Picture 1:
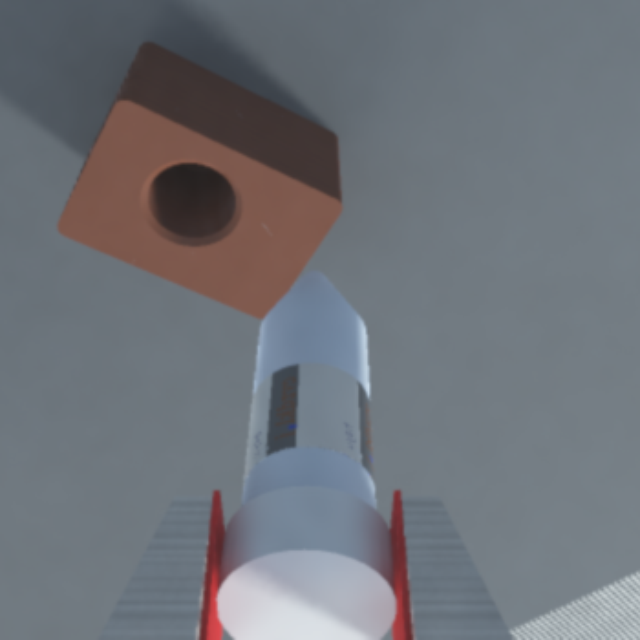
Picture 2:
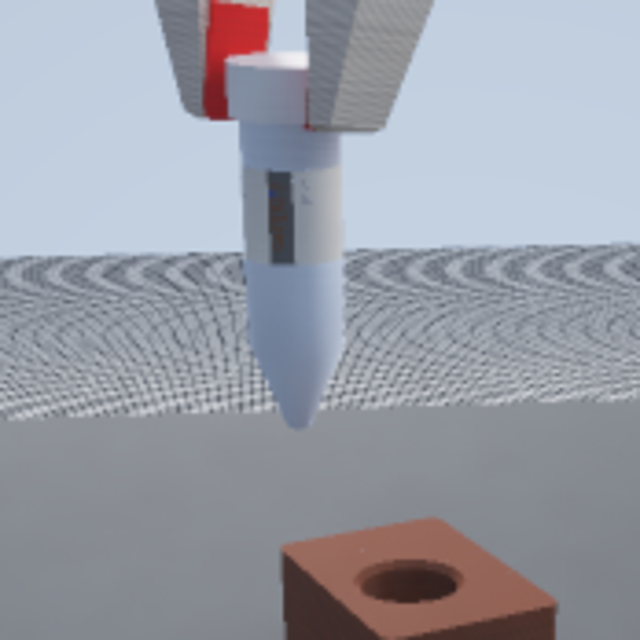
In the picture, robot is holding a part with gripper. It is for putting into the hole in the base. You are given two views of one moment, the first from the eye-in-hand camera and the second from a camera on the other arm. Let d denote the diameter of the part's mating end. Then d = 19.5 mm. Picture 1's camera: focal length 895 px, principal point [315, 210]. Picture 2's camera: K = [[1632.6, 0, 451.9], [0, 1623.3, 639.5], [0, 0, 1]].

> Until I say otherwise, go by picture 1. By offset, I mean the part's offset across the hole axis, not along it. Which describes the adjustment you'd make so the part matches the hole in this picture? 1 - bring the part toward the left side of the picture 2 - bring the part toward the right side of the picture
1
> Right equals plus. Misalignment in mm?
27.4 mm
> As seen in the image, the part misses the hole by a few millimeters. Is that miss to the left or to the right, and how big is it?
To the right, 27.4 mm
